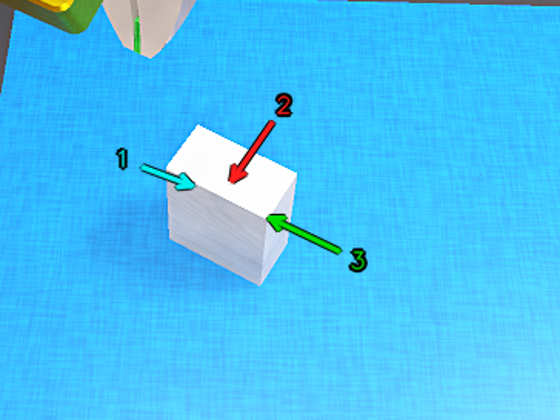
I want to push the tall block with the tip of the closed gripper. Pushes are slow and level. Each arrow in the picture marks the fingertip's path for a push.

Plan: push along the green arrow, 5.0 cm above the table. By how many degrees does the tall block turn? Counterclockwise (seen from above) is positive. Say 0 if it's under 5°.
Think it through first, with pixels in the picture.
The push goes from [338, 250] to [270, 218].
In the picture, it goes mostly left.
The center of mass is at [229, 207]. Projected to the push's height, it's at [230, 198].
The push's line passes through the center of mass.
Pushing left, through the center of mass, slides it with almost no turn.
Answer: 0
